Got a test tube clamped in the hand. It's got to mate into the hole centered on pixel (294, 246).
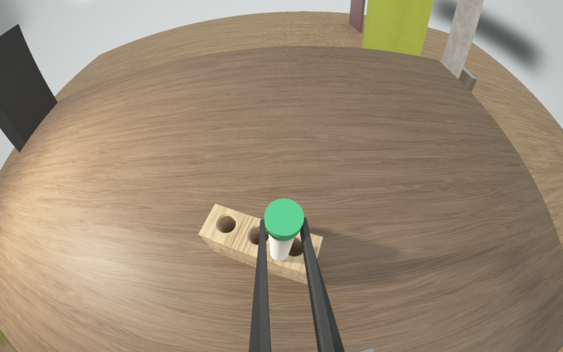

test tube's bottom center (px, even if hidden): (279, 252)
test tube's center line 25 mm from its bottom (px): (280, 246)
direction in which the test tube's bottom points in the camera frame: [-0.03, 0.50, 0.86]
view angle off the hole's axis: 19°
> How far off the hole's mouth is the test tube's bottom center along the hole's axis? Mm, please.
Can't tell exactly from this far: about 0 to 9 mm. A closer look would help.
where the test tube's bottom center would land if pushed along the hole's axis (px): (279, 252)
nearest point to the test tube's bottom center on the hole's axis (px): (294, 245)
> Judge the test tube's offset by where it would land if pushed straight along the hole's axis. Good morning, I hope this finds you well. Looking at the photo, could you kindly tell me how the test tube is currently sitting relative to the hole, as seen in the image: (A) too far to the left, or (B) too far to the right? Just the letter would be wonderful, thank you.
A
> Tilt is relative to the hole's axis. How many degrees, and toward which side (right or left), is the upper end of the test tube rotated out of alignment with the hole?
4° to the right
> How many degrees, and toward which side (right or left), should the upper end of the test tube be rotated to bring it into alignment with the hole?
4° to the left
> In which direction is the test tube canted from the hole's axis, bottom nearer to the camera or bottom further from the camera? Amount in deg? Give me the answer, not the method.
7° further
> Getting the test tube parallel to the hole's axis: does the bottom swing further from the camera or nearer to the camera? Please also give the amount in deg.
7° nearer
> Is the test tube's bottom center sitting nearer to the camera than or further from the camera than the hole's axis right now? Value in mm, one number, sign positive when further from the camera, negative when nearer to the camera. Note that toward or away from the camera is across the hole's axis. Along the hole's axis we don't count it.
-5.2
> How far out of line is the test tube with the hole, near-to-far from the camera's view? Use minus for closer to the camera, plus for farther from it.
-5.2 mm
